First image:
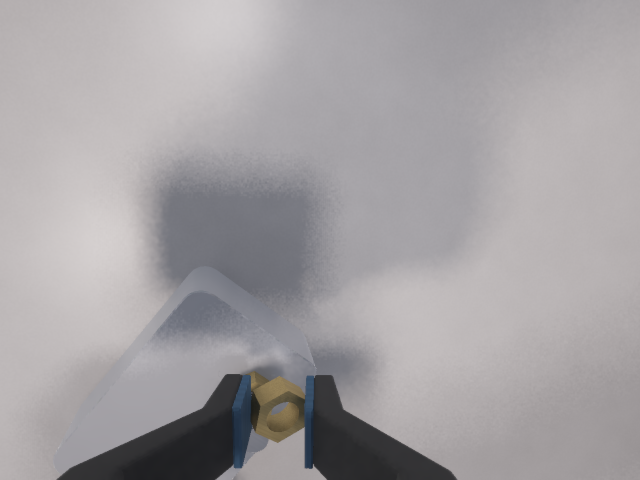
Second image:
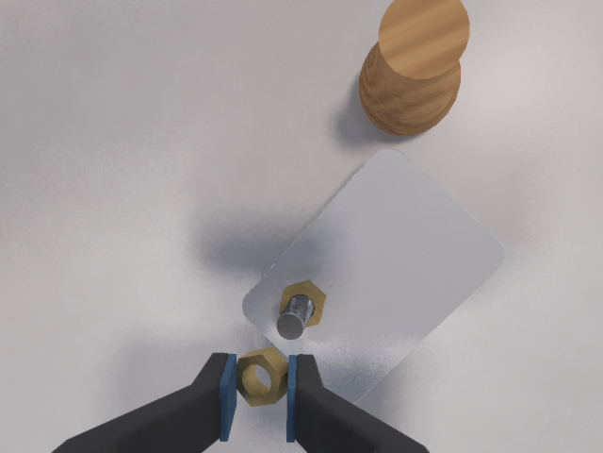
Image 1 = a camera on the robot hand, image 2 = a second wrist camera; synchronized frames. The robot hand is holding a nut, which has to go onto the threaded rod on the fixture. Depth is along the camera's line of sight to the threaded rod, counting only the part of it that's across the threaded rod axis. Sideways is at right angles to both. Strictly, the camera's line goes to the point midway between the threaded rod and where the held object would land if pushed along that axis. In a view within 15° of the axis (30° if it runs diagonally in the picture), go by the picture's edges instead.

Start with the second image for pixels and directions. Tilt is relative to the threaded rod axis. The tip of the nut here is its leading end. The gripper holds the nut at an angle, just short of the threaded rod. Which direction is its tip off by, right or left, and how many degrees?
Right, 13 degrees
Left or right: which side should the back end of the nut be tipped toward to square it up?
Right
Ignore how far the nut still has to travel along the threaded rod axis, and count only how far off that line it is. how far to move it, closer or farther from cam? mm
closer, 13.5 mm
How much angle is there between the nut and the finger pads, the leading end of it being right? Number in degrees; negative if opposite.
24
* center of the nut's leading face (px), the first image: [274, 400]
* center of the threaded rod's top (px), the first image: [254, 440]
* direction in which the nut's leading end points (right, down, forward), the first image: [-0.40, -0.29, 0.87]
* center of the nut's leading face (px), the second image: [268, 371]
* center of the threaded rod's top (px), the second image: [289, 326]
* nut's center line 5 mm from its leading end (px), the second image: [259, 378]
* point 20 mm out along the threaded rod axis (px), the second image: [271, 358]
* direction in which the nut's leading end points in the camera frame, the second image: [0.40, -0.05, 0.92]
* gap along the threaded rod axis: 1.7 mm
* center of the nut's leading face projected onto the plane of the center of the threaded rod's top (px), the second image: [270, 368]
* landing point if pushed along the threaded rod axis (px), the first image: [273, 397]
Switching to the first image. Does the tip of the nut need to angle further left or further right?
Further right
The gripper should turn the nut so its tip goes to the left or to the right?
So the tip goes to the right.
